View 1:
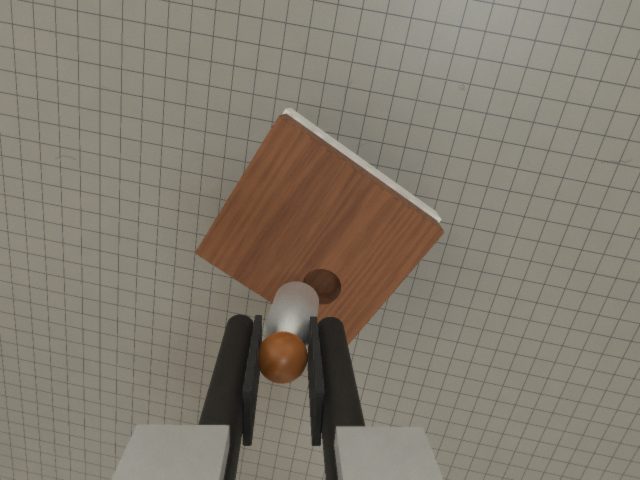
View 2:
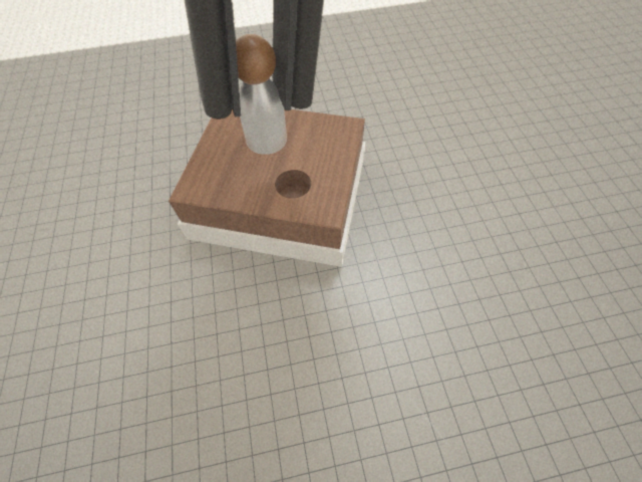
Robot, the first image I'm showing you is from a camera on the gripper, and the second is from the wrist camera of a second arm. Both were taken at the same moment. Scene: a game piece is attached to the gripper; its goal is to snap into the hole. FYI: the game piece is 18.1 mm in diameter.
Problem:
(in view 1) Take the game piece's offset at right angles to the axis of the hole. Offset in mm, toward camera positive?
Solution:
4 mm
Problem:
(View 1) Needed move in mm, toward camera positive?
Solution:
-4 mm
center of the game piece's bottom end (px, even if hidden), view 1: [297, 301]
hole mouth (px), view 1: [321, 287]
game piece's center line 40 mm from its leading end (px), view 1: [281, 360]
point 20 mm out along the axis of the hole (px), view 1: [317, 306]
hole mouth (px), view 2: [293, 183]
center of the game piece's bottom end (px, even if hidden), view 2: [266, 139]
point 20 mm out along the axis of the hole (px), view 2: [289, 155]
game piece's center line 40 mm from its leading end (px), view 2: [251, 55]
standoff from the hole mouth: 27 mm
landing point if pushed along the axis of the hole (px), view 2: [274, 179]
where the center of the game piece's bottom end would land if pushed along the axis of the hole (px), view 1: [304, 274]
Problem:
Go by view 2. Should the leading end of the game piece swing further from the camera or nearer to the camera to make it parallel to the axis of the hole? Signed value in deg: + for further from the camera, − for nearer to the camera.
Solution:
-0.6
